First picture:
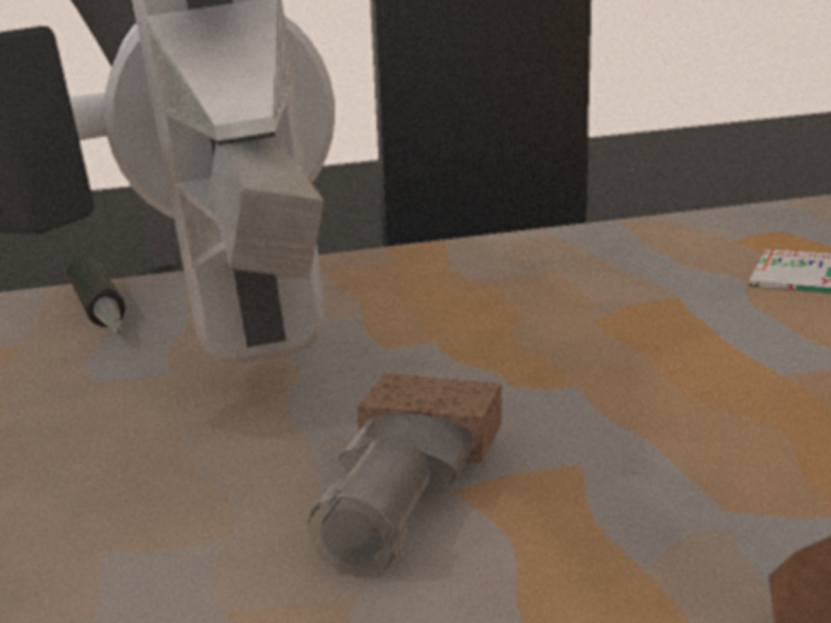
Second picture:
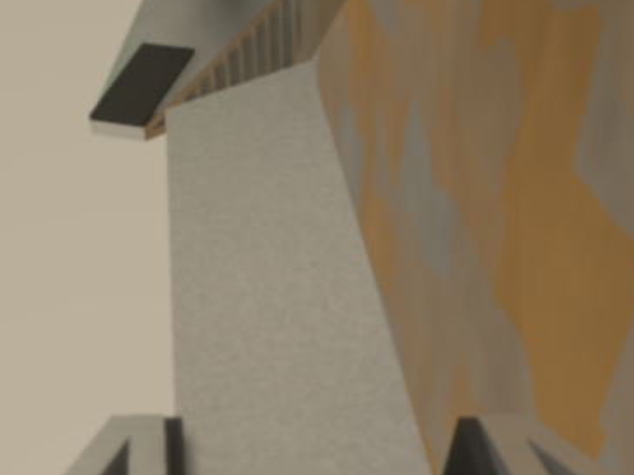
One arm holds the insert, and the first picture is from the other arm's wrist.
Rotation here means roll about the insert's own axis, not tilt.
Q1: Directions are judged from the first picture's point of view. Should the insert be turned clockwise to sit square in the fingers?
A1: No
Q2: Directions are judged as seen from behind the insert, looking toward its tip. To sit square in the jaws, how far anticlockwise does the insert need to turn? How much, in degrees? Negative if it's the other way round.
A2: -18
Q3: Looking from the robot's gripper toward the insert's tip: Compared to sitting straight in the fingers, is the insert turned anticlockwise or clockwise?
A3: Anticlockwise
